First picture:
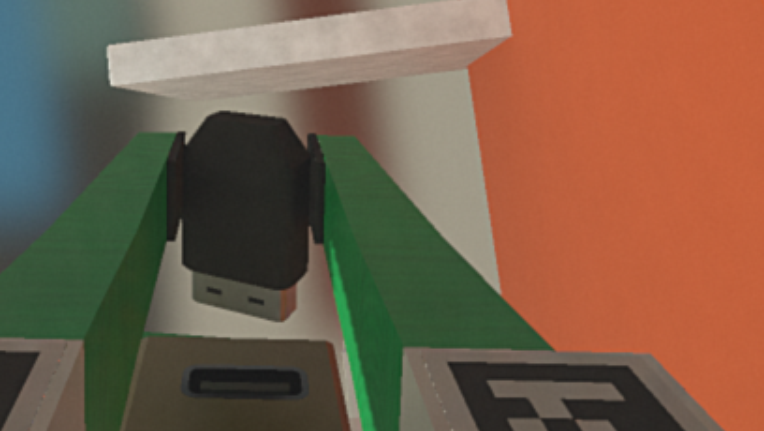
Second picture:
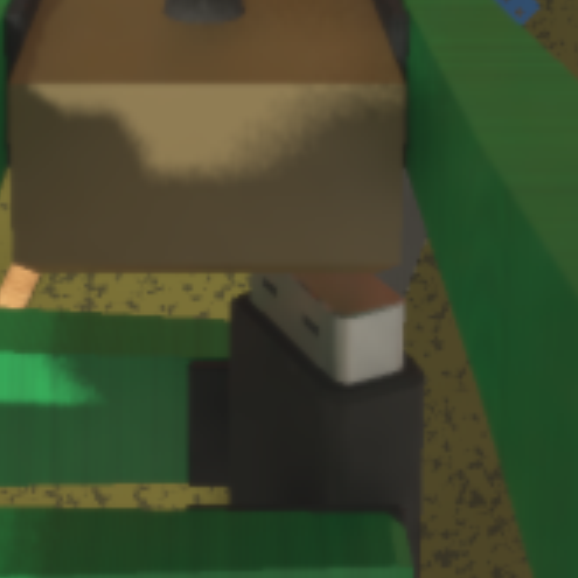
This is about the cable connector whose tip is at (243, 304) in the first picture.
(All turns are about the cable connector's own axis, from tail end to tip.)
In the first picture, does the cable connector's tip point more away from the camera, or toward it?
Away

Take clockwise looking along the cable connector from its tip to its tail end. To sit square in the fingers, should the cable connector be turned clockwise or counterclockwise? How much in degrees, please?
Clockwise, 25 degrees
